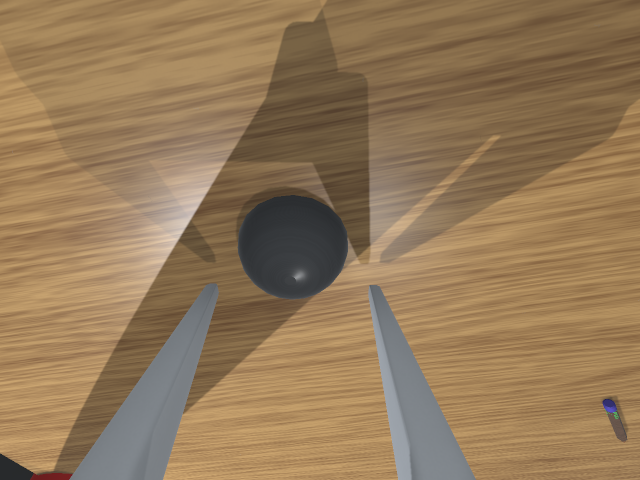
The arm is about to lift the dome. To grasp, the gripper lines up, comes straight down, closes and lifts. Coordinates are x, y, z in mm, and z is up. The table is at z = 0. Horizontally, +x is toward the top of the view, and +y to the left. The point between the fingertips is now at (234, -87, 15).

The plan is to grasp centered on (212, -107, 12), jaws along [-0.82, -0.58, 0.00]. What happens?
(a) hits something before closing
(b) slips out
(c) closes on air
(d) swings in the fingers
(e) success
a
